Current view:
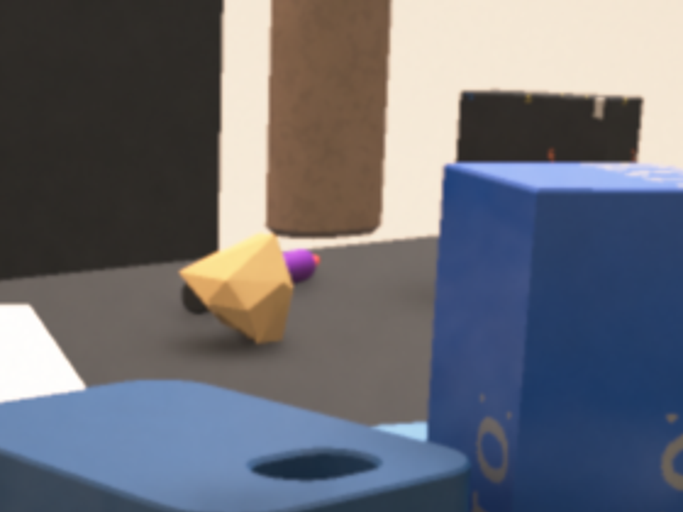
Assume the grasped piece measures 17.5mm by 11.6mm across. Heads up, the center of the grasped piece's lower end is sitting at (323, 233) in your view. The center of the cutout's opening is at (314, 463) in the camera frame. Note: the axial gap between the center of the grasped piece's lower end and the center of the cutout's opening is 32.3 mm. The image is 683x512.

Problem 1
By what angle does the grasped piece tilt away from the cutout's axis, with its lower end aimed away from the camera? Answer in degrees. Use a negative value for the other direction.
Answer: 0

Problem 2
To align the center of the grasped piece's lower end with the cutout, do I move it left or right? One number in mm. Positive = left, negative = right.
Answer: 0.0

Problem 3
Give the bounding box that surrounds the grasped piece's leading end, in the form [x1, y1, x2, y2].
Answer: [274, 228, 371, 239]

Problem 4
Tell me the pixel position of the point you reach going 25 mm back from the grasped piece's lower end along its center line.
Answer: (330, 41)

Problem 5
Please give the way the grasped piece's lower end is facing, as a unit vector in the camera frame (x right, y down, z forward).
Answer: [-0.02, 0.95, 0.32]

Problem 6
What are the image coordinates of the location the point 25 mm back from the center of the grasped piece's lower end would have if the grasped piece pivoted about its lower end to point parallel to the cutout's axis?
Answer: (331, 41)
